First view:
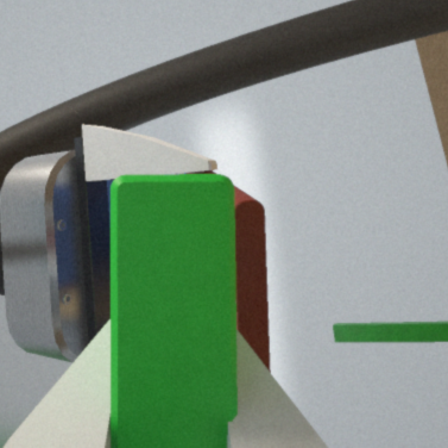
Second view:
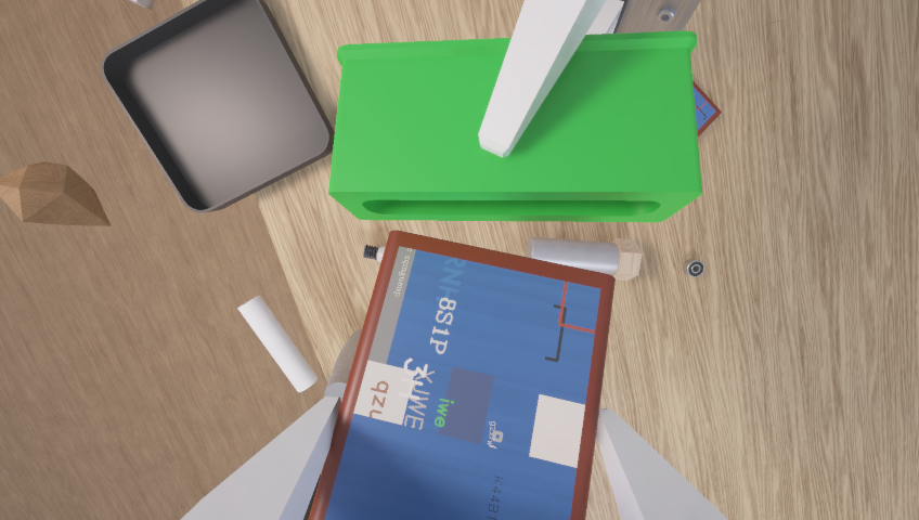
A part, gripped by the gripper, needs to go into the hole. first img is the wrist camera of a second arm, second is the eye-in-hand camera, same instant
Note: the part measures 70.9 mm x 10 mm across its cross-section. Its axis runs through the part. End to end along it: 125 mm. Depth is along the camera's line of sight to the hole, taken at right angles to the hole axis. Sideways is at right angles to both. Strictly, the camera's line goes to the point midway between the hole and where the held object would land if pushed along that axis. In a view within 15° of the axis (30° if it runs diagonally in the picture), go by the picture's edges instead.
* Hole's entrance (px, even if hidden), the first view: [166, 327]
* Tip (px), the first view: [253, 314]
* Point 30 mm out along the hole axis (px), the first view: [163, 298]
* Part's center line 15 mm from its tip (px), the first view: [239, 292]
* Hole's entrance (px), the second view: [505, 208]
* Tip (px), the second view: [499, 255]
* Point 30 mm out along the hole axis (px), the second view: [503, 330]
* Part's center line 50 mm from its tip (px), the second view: [465, 423]
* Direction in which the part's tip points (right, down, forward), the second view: [0.22, -0.94, 0.25]
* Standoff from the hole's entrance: 7 mm
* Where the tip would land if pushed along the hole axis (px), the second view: [500, 235]
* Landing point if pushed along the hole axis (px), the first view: [258, 321]
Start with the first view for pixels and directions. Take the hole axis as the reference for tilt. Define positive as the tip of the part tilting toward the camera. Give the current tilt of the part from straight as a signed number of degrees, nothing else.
-11
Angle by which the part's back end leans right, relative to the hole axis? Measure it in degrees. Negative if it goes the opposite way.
0
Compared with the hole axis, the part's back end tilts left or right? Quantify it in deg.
0°
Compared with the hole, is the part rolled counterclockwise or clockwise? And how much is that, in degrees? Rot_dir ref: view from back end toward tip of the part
Clockwise, 4°
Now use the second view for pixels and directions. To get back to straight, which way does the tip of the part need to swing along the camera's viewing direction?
Toward the camera
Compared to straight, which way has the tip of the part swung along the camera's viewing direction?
Away from the camera
